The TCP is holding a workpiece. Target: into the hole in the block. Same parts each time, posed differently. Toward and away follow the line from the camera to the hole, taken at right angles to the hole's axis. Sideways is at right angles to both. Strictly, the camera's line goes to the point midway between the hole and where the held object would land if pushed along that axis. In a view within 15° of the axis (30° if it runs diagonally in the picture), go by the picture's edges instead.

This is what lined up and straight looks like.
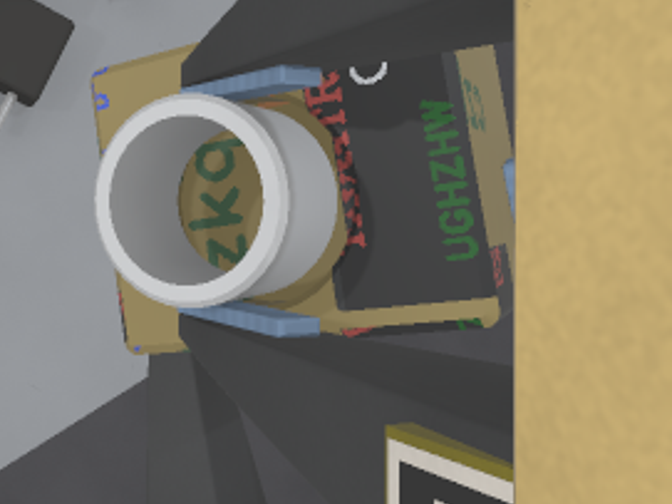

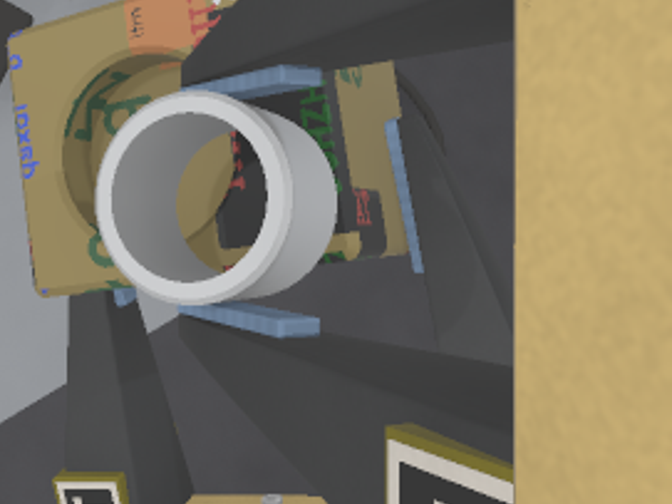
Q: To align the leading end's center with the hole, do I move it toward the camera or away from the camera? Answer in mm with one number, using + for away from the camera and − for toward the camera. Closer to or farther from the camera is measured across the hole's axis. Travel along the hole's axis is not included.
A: 20.3
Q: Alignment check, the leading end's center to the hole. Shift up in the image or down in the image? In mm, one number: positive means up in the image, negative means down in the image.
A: 6.9
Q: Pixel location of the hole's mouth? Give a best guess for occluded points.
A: (141, 150)

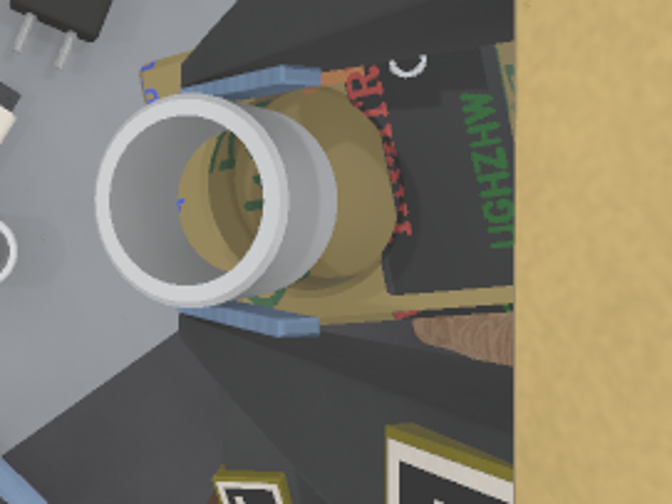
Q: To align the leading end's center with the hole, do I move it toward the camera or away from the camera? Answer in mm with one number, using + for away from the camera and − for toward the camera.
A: -3.7
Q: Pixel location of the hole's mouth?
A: (294, 191)

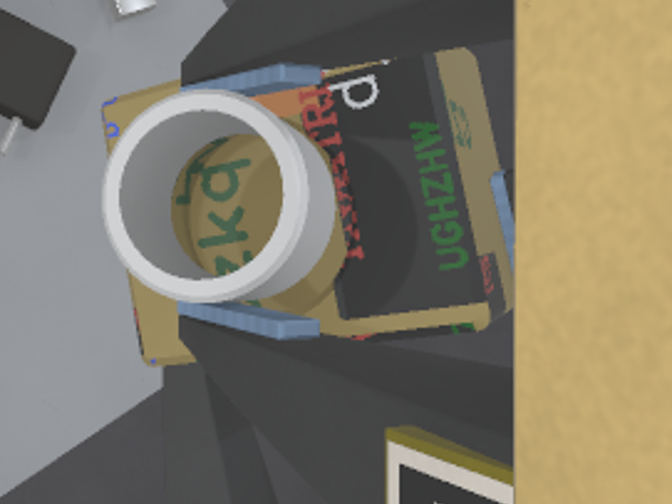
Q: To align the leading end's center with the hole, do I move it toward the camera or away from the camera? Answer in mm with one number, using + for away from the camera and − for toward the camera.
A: 2.3
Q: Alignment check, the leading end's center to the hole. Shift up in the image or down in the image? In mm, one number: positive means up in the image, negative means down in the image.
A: -2.1
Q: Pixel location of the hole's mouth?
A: (250, 219)

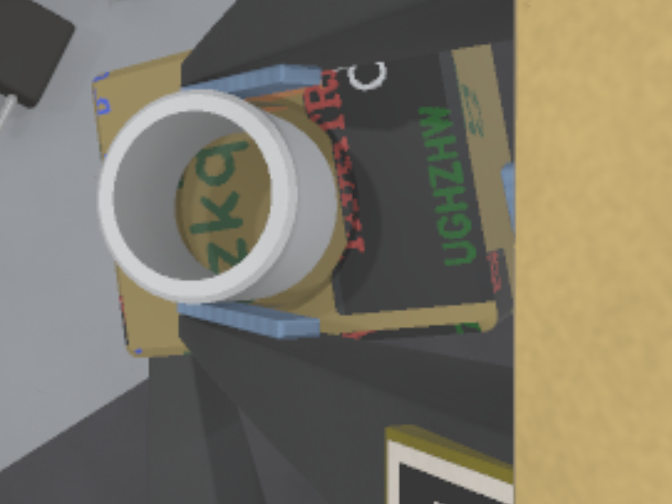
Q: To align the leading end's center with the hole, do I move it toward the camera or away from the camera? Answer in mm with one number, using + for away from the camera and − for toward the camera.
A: 0.1
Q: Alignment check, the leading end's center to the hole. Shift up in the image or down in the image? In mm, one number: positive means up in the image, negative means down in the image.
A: 0.0
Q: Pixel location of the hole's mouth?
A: (245, 205)

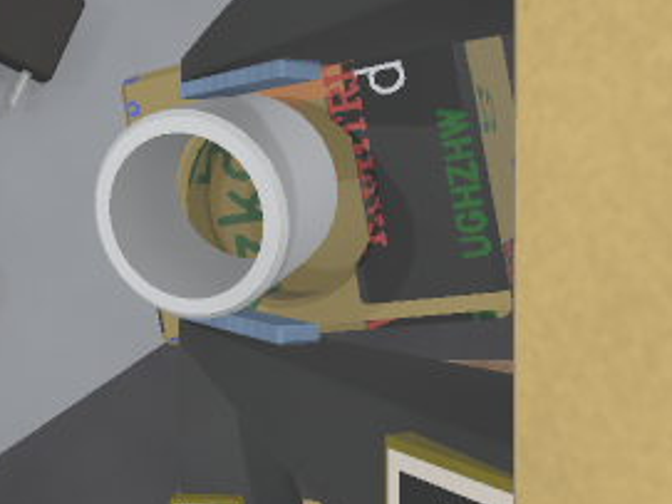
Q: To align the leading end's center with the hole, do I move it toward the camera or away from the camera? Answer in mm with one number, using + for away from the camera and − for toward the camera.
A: 0.6
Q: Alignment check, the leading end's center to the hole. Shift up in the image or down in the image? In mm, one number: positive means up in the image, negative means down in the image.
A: -3.2
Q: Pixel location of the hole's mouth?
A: (273, 202)

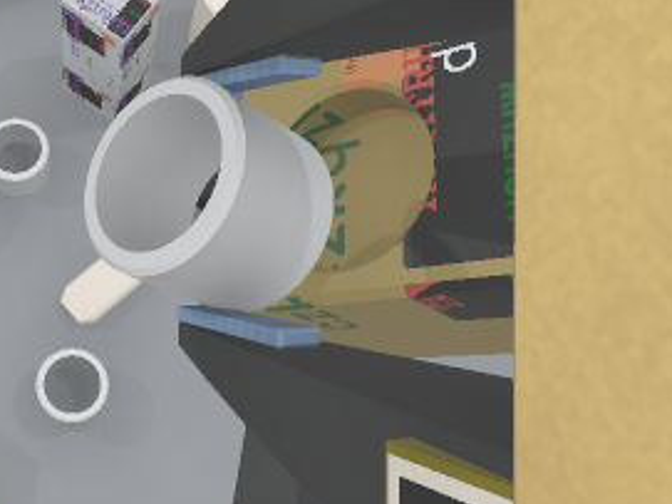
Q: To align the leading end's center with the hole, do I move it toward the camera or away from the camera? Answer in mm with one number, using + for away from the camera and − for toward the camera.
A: 7.6
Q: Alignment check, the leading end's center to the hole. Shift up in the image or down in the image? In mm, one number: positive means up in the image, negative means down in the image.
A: 13.6
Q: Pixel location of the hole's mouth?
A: (339, 174)

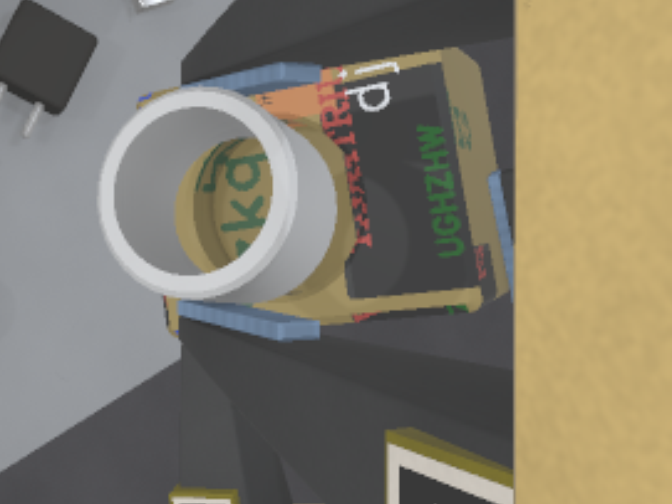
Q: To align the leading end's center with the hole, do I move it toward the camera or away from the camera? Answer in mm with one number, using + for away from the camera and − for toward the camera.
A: 6.4
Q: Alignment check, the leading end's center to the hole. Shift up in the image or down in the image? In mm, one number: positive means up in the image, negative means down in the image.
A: 0.4
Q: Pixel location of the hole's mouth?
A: (271, 207)
